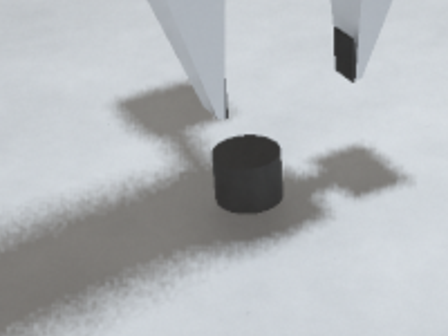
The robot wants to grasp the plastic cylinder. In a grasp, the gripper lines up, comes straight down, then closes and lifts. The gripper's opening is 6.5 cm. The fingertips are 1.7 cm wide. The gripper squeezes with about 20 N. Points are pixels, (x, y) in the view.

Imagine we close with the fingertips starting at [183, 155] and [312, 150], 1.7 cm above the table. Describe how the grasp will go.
It's held firmly, and lifts cleanly.
